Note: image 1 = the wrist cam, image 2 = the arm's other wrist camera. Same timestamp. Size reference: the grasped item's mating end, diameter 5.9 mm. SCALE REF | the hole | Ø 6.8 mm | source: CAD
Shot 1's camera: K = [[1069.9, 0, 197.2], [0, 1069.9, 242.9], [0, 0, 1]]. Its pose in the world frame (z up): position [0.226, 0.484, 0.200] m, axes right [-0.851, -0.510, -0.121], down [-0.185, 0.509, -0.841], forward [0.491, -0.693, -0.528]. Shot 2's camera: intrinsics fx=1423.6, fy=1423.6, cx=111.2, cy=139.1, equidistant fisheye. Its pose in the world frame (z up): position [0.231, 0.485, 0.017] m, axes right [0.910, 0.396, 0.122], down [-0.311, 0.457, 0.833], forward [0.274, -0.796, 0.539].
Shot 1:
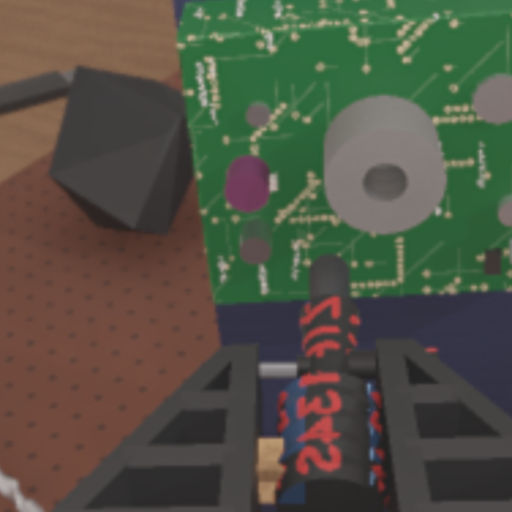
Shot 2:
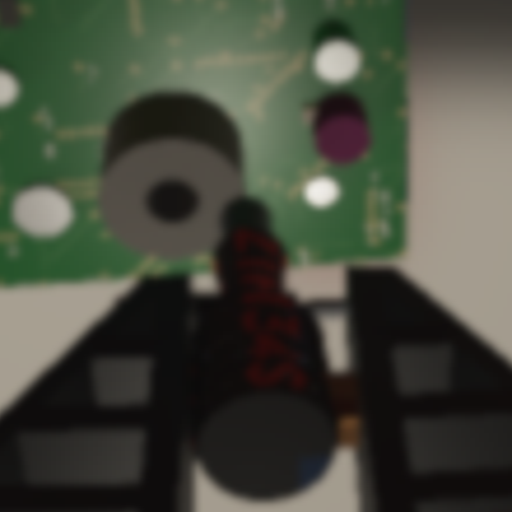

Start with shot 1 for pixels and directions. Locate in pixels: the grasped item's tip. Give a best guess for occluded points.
[329, 265]
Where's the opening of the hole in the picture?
[385, 182]
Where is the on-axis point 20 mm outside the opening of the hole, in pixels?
[393, 254]
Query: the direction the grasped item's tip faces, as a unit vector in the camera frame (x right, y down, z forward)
[0.09, -0.64, 0.76]
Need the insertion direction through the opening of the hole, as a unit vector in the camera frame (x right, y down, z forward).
[0.09, -0.54, 0.84]
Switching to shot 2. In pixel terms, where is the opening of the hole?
[172, 201]
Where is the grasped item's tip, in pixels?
[244, 213]
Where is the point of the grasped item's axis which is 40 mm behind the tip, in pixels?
[265, 428]
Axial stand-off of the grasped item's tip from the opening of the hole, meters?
0.012 m
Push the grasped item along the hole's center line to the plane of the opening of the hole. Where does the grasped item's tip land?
[241, 153]
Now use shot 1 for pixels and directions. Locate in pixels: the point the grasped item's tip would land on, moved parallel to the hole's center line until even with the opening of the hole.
[328, 222]
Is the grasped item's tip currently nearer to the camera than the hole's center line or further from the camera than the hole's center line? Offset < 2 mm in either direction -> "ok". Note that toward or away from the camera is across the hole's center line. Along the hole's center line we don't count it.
further
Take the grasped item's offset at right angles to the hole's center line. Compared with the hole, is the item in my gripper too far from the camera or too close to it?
It's too far from the camera.
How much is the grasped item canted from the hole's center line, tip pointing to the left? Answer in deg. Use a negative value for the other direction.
-1.4
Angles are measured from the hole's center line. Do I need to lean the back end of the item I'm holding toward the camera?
Yes.
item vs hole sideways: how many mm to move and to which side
9 mm, right
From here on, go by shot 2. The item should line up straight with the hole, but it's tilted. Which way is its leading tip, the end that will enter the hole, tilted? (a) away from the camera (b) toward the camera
a
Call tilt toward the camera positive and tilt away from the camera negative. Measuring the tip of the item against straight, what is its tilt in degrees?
-7.5°
